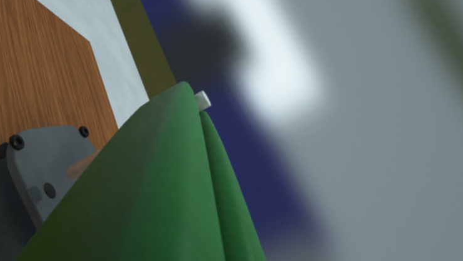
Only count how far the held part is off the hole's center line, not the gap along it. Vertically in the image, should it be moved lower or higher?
Lower
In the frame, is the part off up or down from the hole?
up
